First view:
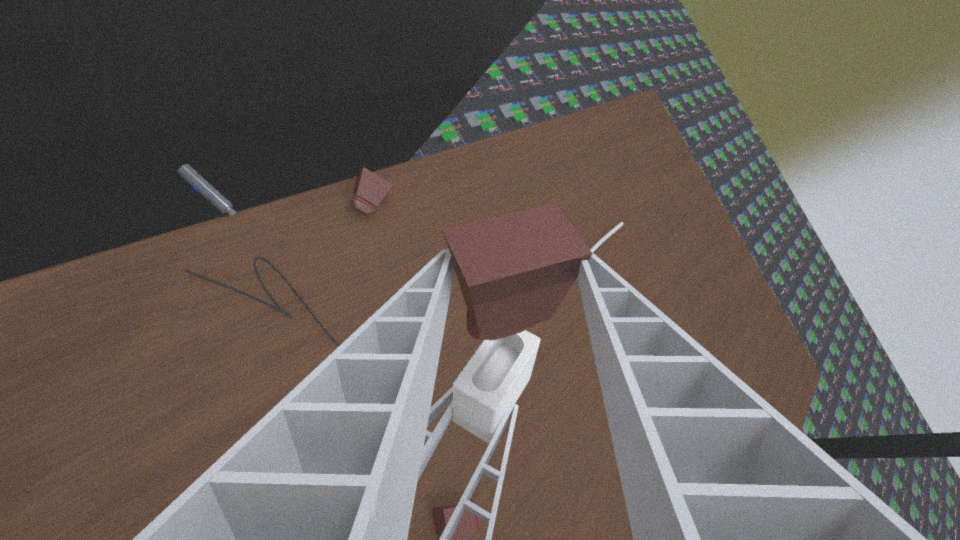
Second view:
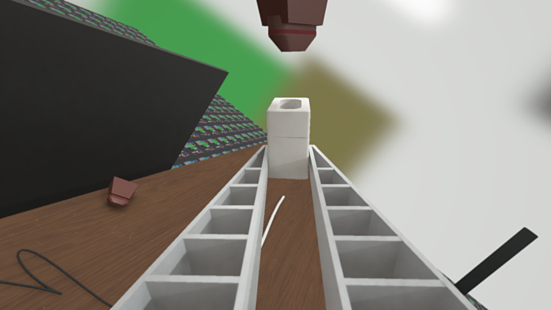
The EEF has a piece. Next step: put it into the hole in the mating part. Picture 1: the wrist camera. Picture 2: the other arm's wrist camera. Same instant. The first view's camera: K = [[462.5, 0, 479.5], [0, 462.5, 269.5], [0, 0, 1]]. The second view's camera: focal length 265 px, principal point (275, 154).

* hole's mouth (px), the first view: (498, 360)
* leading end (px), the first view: (505, 330)
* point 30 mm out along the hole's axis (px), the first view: (505, 314)
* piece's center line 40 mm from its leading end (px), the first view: (515, 248)
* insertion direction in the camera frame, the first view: [-0.05, 0.66, 0.75]
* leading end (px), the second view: (293, 51)
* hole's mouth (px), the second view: (289, 103)
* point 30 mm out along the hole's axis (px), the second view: (290, 36)
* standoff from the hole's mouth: 23.8 mm
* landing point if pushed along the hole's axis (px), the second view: (292, 104)
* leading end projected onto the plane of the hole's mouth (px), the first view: (499, 365)

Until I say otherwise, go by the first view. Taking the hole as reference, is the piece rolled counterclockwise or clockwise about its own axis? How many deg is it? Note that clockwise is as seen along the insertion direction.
clockwise, 38 degrees

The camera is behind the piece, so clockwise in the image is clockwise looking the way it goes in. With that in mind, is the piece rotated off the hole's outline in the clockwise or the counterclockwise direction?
It's rotated off in the clockwise direction.

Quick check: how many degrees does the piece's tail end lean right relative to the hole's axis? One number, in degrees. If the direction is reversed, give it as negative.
-1

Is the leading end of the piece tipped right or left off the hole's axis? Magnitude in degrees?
right, 1 degree

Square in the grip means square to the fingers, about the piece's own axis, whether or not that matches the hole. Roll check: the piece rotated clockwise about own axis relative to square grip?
no

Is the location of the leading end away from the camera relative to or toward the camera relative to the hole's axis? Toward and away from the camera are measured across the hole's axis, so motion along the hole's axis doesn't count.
toward
